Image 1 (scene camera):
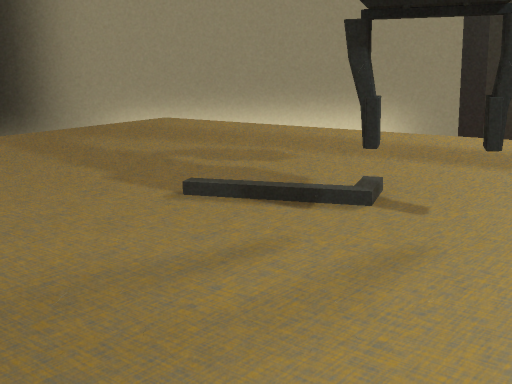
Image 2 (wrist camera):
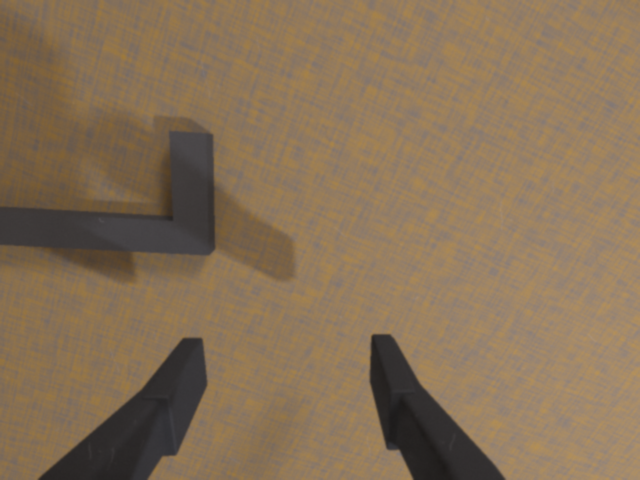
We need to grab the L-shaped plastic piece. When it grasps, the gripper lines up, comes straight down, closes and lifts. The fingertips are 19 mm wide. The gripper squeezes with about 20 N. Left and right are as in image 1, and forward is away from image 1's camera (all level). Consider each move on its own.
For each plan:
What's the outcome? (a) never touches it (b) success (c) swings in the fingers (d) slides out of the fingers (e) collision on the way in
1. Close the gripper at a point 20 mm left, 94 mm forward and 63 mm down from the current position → e
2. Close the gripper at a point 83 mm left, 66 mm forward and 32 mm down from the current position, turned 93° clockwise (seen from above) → a
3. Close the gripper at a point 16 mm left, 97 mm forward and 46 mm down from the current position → b
